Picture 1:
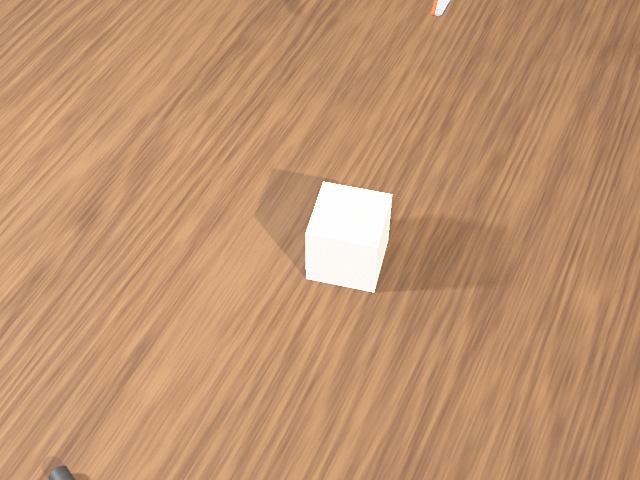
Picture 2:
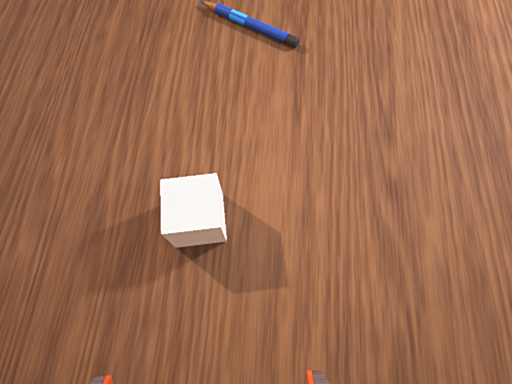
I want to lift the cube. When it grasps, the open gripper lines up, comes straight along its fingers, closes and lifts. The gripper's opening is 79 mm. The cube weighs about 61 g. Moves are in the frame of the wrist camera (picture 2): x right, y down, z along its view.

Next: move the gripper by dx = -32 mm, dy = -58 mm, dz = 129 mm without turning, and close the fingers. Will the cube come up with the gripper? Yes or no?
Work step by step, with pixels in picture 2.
Open fingertips: (141, 216) and (241, 213)
Their height above the table: 10 mm
Way in: clear.
The fingers overlap it by 38 mm from their tips.
Width at the pads: 40 mm
Once gripped, the pads press on it head-on.
Weight: about 61 g
Center of mass: (195, 212)
The pads can hold that.
Answer: Yes
